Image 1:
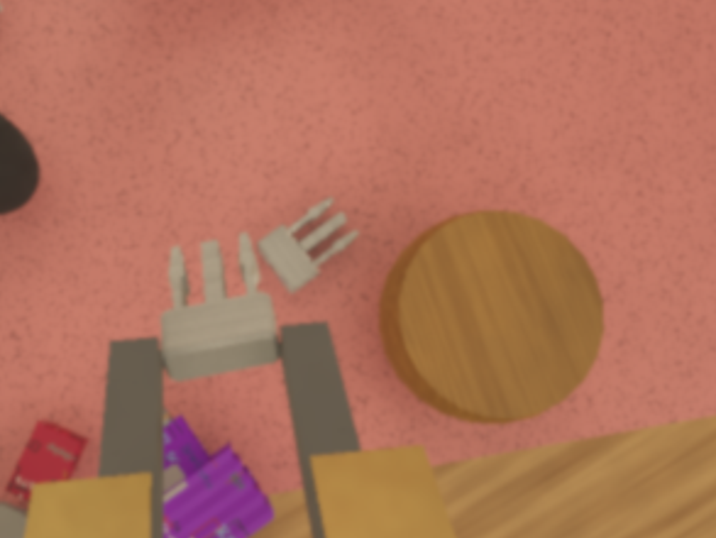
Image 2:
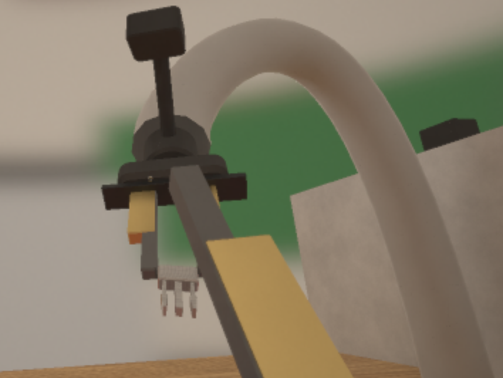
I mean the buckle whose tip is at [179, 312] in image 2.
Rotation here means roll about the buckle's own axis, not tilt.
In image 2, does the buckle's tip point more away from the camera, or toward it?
Toward
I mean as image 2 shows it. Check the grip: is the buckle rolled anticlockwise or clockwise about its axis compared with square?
Clockwise
